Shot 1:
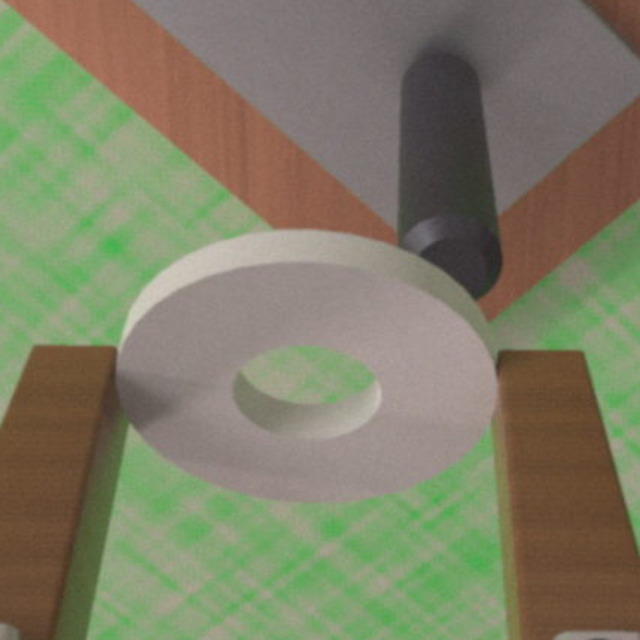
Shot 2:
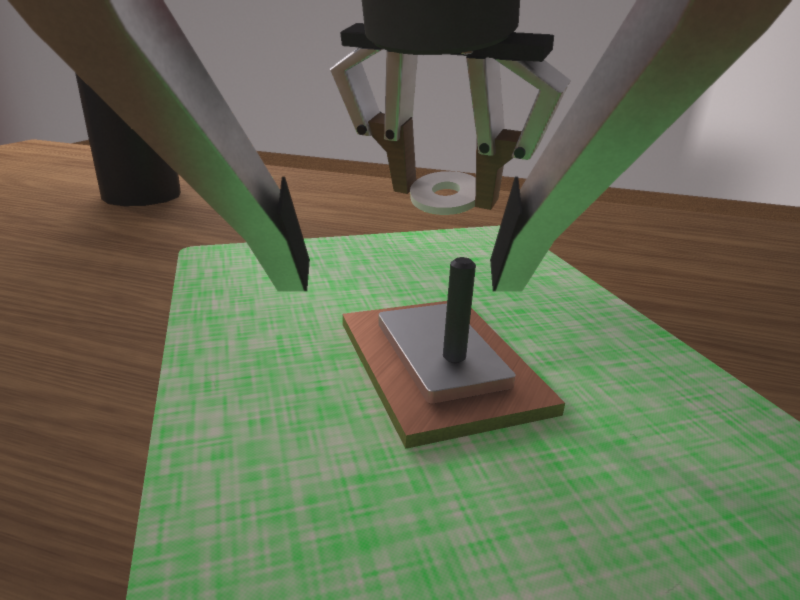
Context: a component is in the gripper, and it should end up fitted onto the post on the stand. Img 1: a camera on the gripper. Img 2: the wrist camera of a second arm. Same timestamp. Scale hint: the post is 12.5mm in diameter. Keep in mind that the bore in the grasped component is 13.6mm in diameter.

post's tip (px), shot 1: [450, 270]
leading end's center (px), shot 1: [309, 359]
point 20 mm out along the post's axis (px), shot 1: [456, 372]
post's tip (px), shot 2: [463, 260]
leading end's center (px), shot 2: [446, 195]
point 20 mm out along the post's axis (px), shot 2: [467, 221]
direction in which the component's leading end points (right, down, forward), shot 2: [0.07, 0.75, 0.65]
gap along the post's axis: 28.1 mm
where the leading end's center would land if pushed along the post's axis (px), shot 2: [442, 250]
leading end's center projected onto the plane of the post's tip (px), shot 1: [327, 215]

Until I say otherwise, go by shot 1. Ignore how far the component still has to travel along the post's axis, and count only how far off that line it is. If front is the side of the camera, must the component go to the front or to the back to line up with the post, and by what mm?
To the back, 6.6 mm.

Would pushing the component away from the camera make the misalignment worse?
No

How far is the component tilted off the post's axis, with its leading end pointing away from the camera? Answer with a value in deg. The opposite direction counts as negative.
-16

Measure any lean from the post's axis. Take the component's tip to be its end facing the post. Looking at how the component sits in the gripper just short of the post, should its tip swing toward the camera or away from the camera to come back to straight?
Its tip should swing 16° away from the camera.

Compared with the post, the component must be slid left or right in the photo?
Right

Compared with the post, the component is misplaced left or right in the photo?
Left

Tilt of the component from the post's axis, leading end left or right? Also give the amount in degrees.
left, 1°

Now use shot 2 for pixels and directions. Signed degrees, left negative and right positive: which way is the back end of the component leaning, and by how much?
-4°

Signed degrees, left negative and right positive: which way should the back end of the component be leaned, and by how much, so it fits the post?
+4°
